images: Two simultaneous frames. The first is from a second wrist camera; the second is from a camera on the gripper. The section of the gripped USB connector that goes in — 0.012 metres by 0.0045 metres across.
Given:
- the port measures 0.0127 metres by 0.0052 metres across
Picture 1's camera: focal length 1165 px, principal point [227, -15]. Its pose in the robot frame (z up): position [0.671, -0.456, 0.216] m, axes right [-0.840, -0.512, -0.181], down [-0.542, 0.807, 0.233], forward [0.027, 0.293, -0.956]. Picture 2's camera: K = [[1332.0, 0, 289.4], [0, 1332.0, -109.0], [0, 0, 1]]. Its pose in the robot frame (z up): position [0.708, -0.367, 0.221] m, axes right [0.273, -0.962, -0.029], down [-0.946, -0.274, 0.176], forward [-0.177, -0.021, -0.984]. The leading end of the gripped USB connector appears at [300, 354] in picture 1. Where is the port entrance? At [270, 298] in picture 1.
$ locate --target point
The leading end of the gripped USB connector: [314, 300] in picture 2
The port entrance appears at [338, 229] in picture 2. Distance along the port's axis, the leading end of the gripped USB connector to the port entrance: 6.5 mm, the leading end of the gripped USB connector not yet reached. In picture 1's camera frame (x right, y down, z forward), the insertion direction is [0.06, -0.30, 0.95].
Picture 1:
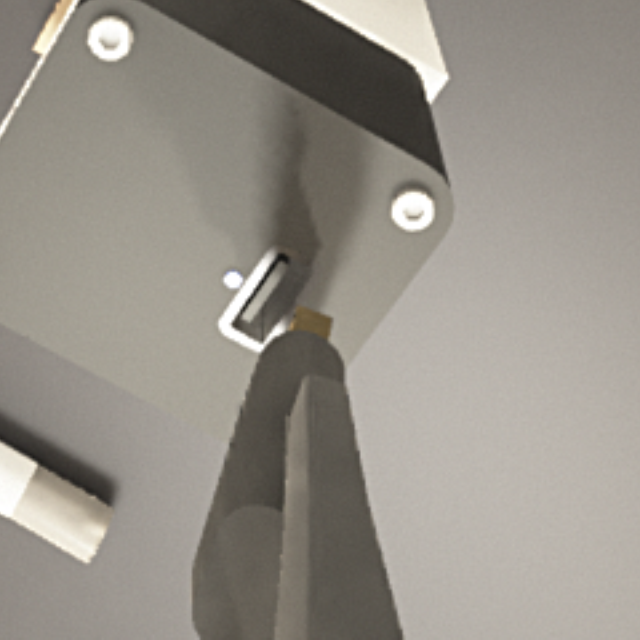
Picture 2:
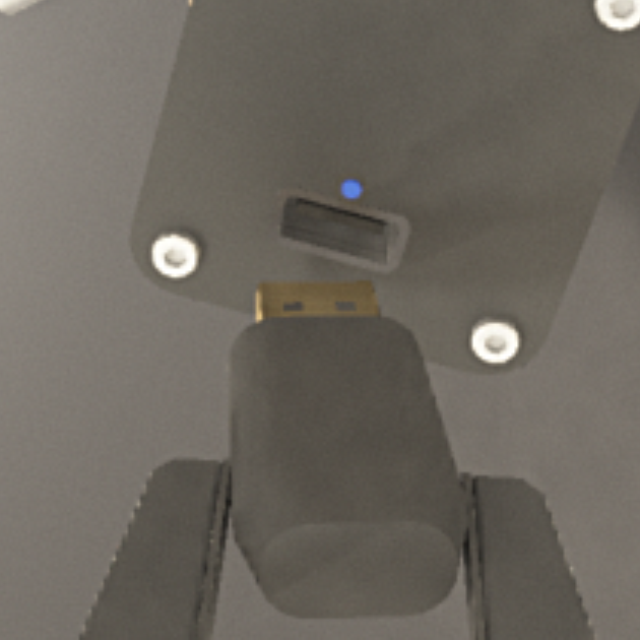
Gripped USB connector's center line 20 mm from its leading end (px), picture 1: [280, 443]
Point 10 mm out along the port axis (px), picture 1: [268, 347]
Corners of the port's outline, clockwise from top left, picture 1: [279, 250], [315, 270], [262, 345], [227, 326]
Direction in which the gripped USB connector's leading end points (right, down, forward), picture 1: [0.16, -0.15, 0.98]
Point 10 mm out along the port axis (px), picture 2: [335, 283]
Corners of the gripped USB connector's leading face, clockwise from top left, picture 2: [257, 281], [372, 279], [371, 319], [257, 321]
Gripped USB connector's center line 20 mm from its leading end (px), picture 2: [331, 405]
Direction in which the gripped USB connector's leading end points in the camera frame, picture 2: [-0.06, -0.17, 0.98]
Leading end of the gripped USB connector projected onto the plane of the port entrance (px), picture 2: [317, 265]
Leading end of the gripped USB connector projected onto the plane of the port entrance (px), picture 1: [300, 322]
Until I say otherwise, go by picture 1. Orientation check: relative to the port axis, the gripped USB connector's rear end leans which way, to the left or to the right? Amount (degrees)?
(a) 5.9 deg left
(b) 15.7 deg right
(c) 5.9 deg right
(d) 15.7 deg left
a
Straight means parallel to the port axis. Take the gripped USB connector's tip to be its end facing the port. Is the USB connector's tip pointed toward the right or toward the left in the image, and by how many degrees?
Toward the right, 5.9°
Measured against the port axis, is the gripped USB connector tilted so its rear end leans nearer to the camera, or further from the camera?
Nearer
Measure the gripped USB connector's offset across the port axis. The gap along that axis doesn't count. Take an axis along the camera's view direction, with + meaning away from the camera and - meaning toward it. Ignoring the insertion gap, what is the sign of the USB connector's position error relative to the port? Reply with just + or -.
+
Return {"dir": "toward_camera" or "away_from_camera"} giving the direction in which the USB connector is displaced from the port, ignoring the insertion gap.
{"dir": "away_from_camera"}
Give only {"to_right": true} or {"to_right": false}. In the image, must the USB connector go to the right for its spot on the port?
{"to_right": false}
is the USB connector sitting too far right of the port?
yes
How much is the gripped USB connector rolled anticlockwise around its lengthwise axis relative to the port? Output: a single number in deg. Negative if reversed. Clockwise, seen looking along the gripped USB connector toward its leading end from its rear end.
14.1
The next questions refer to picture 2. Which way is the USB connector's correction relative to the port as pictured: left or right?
Right
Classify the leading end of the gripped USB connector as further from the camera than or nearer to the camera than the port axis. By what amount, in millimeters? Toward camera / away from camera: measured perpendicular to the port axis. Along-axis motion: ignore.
Further, 4.6 mm
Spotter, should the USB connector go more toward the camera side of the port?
Yes
